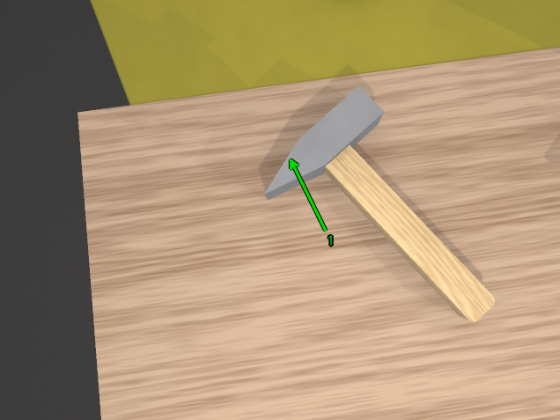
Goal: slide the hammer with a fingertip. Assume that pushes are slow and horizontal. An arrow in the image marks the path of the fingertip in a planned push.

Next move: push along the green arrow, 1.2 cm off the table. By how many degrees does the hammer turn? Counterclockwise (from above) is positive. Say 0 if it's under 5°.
-20

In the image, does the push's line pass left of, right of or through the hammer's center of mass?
Left of it

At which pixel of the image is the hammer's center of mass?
(335, 149)

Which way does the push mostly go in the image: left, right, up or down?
up

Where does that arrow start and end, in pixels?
From (325, 229) to (291, 160)
